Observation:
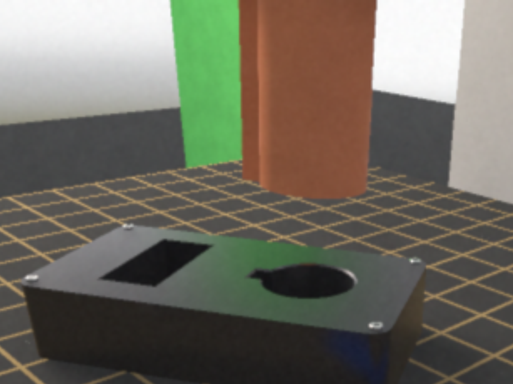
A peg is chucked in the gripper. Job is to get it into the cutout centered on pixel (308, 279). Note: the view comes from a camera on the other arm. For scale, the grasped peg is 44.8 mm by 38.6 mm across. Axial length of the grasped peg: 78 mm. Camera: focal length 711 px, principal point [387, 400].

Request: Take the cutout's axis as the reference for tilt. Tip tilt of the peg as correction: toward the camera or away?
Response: As correction, the tip should be tilted 2° away from the camera.

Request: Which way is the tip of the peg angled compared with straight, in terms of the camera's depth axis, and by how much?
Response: Toward the camera, 2°

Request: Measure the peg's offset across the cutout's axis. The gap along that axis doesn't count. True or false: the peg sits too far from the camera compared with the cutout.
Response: False

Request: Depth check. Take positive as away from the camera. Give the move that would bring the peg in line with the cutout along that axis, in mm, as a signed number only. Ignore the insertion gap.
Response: +26.6

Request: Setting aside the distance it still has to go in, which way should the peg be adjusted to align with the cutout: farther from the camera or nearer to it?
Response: Farther

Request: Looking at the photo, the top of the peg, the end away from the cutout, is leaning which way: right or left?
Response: right

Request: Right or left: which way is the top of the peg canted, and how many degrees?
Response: Right, 2 degrees

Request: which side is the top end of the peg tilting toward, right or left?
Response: right

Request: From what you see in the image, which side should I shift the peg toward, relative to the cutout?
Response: The left
